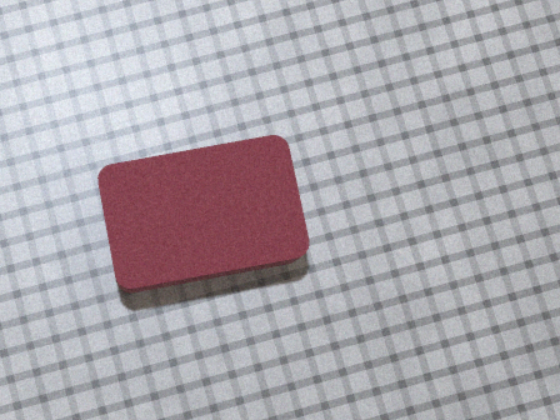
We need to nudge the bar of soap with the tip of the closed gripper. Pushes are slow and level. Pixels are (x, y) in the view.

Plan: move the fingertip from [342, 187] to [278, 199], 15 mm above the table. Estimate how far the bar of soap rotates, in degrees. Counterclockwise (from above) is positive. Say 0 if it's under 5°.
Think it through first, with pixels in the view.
In the view, it goes mostly left.
The center of mass is at [201, 215].
The push's line passes through the center of mass.
Pushing left, through the center of mass, slides it with almost no turn.
Answer: 0
